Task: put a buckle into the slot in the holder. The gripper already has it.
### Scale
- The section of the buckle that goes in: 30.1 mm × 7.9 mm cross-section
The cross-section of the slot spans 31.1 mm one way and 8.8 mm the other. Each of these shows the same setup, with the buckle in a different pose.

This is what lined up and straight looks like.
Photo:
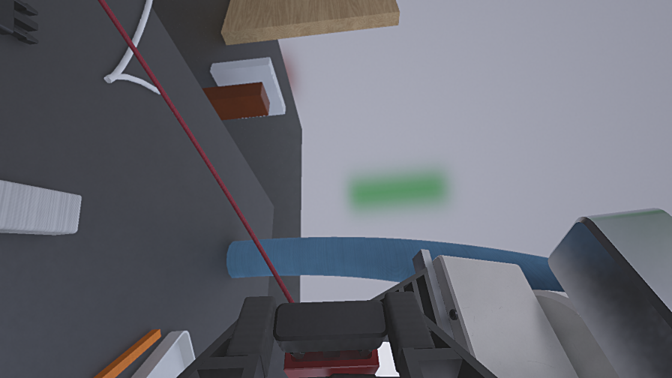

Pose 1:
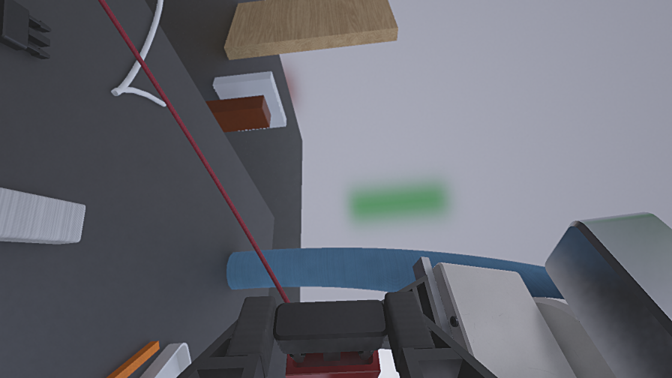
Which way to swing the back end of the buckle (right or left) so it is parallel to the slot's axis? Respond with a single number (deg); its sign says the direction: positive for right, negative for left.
0

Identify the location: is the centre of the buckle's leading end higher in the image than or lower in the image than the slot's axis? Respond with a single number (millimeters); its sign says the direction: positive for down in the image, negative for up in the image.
0.0

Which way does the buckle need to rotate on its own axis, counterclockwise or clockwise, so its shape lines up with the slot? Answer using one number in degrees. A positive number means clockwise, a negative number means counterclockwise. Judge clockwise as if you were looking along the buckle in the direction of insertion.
0

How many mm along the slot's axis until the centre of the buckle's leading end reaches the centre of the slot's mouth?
Can't tell exactly when looking along the axis: probably 0 to 9 mm. A side view would settle it.

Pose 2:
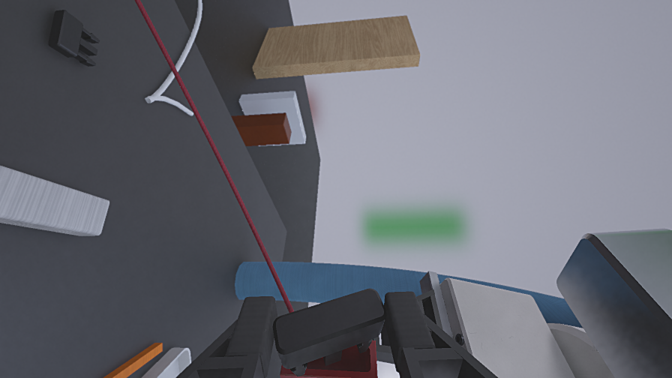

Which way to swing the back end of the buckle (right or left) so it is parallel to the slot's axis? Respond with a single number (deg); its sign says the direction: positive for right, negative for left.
-1

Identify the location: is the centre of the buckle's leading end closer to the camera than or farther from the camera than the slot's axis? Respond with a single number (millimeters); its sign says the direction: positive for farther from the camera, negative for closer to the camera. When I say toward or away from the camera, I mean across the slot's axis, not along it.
0.4

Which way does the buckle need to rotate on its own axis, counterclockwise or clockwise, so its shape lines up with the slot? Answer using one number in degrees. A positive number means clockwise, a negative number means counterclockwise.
21
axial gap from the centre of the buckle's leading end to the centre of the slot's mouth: 3.2 mm

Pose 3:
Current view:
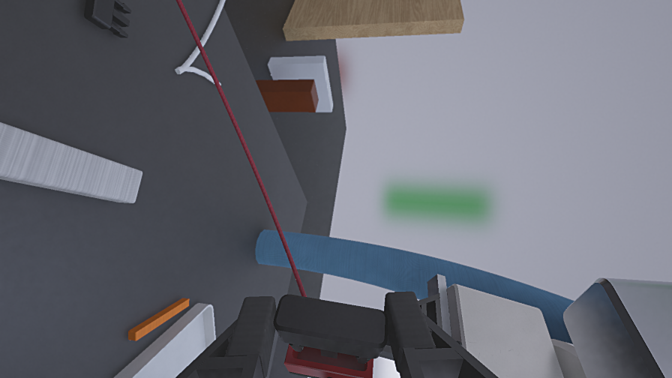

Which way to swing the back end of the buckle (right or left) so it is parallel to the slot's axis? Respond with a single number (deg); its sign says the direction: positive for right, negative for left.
0

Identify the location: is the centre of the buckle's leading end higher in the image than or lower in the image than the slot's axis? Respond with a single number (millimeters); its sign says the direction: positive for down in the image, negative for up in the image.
0.2

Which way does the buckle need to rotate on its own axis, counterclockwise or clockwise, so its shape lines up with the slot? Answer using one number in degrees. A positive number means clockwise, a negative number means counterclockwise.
0

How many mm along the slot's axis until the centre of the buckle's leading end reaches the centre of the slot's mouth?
Can't tell exactly when looking along the axis: probably 2 to 16 mm. A side view would settle it.

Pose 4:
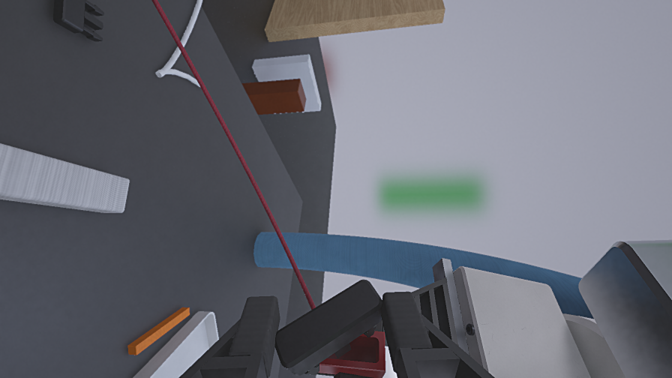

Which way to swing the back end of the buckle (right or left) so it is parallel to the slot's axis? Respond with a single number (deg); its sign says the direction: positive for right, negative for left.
5

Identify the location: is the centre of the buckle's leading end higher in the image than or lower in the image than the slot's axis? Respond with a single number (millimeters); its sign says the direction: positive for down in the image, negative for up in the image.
0.0

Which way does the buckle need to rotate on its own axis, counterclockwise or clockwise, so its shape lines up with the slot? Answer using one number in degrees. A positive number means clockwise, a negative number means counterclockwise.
35

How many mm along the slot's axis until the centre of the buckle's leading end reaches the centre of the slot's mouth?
Can't tell exactly when looking along the axis: probably 0 to 8 mm. A side view would settle it.

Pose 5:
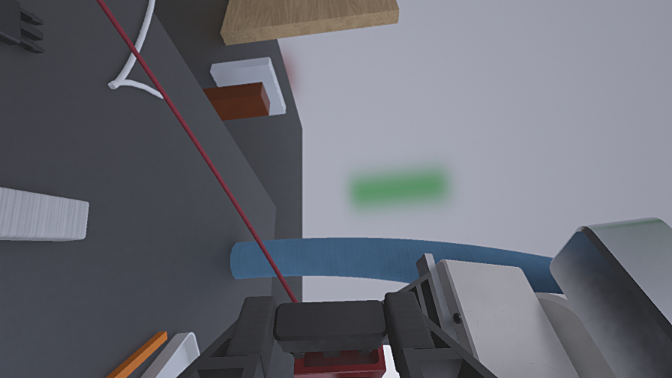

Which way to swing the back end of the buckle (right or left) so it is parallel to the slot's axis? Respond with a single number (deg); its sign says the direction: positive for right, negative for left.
-1

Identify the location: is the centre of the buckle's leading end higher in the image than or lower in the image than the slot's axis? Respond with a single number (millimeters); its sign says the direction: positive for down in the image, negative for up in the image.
-0.7

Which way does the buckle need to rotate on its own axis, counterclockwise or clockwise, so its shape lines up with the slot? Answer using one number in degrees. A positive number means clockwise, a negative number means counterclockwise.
0

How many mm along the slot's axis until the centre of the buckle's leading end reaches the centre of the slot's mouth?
Can't tell exactly when looking along the axis: probably 0 to 11 mm. A side view would settle it.

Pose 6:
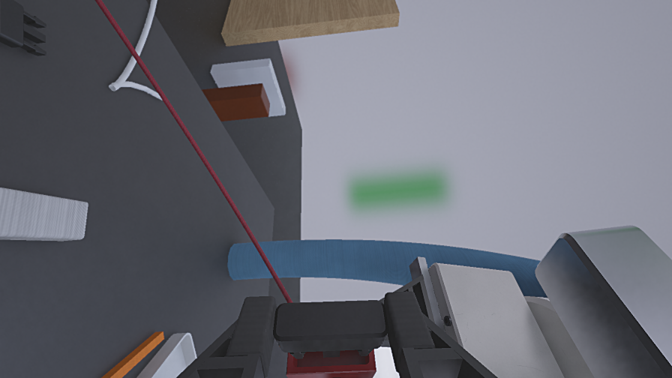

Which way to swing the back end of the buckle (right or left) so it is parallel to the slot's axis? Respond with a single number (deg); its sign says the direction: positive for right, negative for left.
0

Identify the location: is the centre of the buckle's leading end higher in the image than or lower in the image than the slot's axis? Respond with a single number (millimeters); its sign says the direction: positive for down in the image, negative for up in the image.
-0.2

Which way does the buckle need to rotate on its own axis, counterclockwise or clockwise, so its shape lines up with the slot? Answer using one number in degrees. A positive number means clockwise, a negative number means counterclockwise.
0

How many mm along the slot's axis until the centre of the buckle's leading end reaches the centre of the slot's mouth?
Can't tell exactly when looking along the axis: probably 1 to 15 mm. A side view would settle it.

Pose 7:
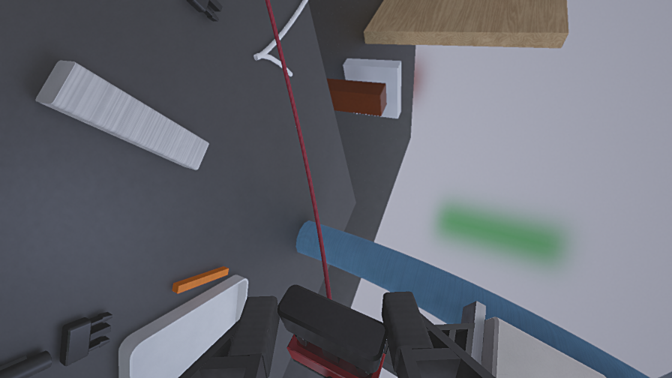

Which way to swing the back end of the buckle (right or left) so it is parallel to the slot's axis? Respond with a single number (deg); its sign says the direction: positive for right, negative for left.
2

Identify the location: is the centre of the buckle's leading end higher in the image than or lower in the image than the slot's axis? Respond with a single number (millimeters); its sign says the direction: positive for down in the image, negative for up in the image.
0.0

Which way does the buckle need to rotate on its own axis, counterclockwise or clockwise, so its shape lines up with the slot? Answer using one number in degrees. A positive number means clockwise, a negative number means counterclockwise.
-1

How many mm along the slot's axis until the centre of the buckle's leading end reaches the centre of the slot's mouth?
Can't tell exactly when looking along the axis: probably 0 to 6 mm. A side view would settle it.
